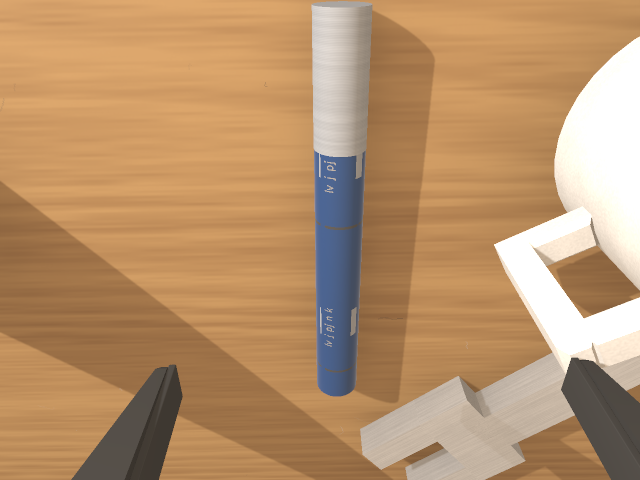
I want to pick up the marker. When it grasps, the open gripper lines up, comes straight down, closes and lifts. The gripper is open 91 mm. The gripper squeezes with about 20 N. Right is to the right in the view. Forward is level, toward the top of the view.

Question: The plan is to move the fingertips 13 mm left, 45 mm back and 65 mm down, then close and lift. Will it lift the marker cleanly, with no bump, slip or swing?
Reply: Yes

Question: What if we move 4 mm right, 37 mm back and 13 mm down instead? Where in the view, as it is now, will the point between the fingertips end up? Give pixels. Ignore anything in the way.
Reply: (376, 433)

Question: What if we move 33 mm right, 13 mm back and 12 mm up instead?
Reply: (518, 455)
